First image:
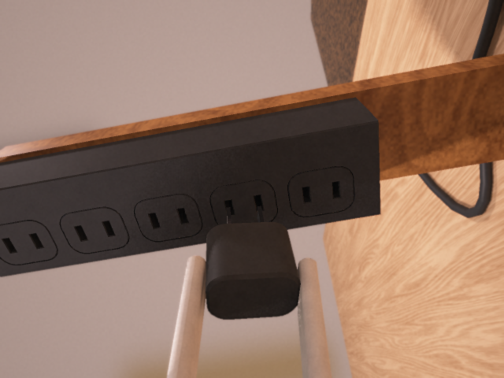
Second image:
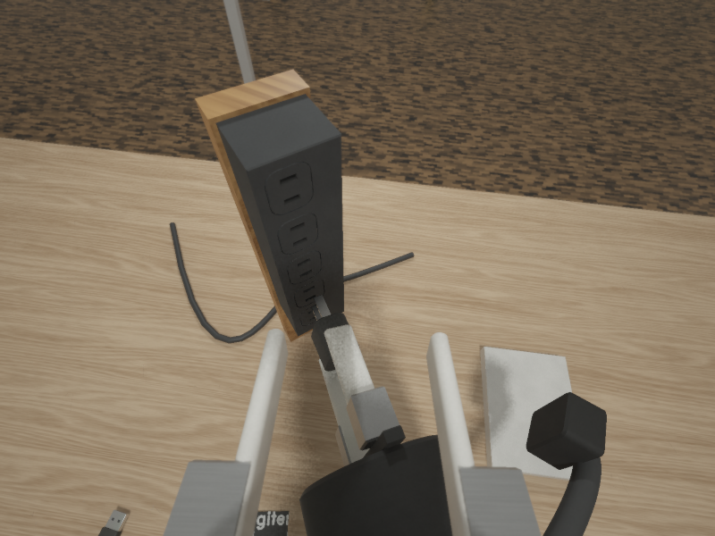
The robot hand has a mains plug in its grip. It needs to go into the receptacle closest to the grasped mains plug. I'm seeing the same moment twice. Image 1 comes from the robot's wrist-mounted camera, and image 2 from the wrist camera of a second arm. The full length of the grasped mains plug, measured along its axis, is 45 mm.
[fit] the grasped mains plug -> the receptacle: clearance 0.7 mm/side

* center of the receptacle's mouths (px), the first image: (244, 205)
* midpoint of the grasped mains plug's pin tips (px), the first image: (243, 212)
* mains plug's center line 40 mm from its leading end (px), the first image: (252, 287)
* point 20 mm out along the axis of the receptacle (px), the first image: (244, 232)
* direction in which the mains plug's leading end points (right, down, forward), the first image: [-0.09, -0.57, 0.82]
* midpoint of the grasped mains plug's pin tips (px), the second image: (316, 301)
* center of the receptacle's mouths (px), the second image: (309, 293)
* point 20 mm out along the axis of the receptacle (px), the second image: (323, 316)
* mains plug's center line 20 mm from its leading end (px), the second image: (327, 326)
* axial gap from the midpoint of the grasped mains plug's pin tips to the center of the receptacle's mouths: 7.2 mm
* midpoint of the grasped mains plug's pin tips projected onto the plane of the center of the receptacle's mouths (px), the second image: (311, 293)
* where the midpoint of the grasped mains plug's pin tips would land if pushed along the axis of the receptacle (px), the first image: (243, 203)
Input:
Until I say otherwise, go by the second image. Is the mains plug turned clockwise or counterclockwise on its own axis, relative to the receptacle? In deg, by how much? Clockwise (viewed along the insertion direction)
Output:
clockwise, 11°
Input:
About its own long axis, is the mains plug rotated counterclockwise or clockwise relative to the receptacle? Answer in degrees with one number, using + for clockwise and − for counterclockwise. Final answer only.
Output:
+11
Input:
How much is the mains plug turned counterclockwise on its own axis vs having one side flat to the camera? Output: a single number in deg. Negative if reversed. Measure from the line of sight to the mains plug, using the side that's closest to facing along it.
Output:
-18
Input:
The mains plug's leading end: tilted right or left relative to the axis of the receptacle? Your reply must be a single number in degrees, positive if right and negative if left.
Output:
+7
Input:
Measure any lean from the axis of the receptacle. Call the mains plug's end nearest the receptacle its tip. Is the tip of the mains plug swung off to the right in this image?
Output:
Yes.
